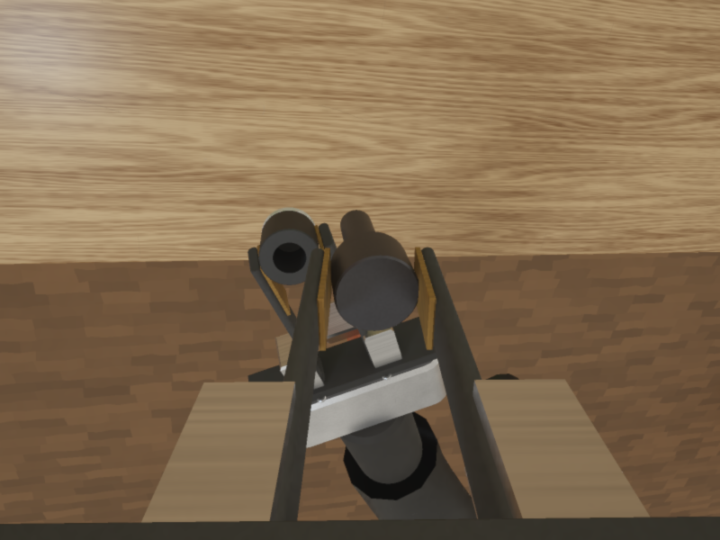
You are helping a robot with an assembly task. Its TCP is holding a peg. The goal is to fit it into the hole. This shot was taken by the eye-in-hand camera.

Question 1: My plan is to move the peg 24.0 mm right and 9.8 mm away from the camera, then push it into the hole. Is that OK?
Not yet. That move goes the wrong way. Tilt the peg's rear end 3° toward the camera, pivoting on its leading end. Shift the peg 24.0 mm left and 9.8 mm away from the camera. Then guide it straight in.
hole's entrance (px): (289, 258)
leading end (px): (355, 224)
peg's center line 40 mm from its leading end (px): (373, 282)
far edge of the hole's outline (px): (292, 273)
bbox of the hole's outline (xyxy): [272, 242, 306, 273]
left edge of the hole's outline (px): (273, 261)
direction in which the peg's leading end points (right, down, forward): [-0.12, -0.46, 0.88]
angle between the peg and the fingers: 7°
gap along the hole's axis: 5.1 mm
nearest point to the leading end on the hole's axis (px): (289, 263)
